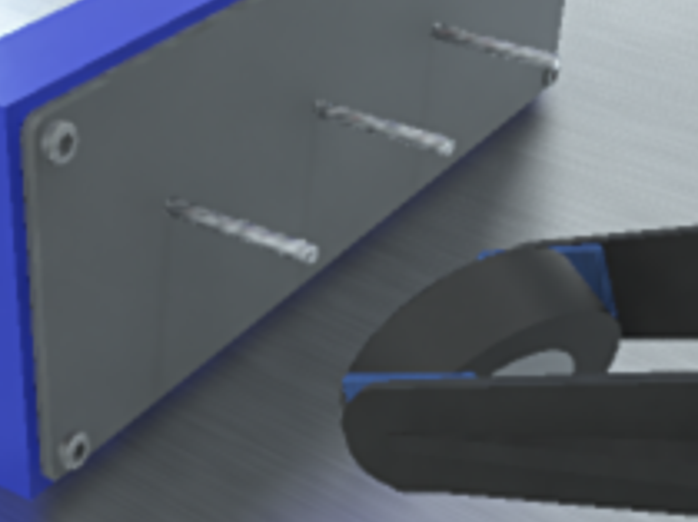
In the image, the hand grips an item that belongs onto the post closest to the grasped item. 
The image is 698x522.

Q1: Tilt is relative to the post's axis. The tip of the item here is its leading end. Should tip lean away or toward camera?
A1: toward
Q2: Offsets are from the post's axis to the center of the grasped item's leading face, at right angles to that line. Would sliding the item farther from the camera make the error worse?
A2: Yes
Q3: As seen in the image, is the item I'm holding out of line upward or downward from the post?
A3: downward
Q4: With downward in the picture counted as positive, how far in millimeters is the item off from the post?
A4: +5.5 mm
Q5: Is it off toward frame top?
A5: No
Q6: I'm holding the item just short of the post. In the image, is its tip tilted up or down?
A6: Up
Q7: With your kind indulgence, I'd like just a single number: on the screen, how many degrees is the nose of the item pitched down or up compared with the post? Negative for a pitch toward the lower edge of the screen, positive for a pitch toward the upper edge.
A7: +30°
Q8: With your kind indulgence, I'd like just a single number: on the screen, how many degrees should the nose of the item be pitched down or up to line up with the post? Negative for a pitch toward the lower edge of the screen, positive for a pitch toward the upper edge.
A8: -30°
